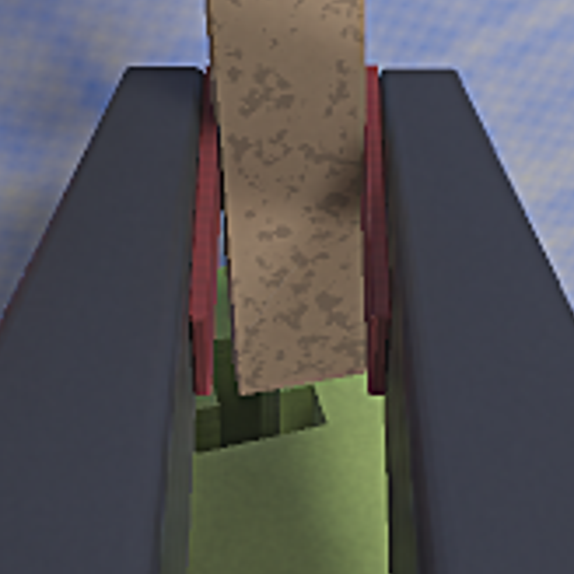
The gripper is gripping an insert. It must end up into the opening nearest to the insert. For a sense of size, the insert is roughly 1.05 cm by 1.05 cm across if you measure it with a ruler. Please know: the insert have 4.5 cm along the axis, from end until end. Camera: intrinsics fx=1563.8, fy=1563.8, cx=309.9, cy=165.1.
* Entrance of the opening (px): x=245, y=386
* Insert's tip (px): x=291, y=341
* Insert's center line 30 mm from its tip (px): x=277, y=46
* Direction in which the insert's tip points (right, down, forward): [0.03, 0.78, 0.63]
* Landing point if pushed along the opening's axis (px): x=290, y=420
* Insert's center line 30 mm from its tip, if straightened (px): x=293, y=70
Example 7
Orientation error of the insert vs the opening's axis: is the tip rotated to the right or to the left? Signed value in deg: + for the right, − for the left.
+2
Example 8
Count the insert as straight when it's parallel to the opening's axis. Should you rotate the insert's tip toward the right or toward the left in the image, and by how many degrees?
Toward the left, 2°
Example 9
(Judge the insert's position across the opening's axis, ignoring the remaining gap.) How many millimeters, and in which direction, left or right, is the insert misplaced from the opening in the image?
4.0 mm, right
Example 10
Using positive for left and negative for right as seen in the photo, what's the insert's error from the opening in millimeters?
-4.0 mm
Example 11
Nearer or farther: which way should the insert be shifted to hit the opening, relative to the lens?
Farther
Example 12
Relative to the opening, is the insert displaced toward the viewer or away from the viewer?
Toward the viewer
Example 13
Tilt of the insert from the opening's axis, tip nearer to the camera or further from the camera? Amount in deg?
Nearer, 6°
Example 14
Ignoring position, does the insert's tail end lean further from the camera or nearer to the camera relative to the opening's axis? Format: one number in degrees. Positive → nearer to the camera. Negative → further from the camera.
-6
